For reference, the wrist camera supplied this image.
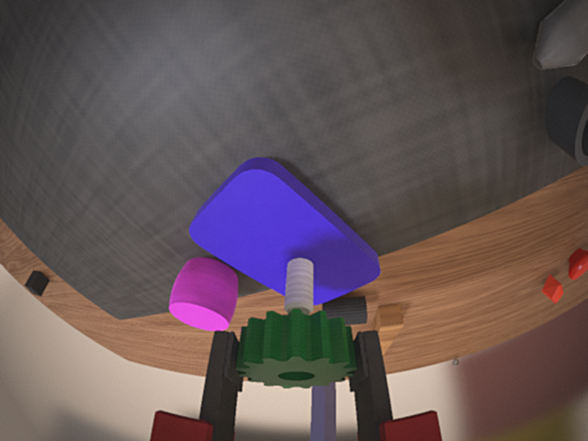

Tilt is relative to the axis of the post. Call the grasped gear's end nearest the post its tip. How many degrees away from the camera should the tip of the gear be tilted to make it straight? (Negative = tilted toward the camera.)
-4°
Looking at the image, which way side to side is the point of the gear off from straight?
Left
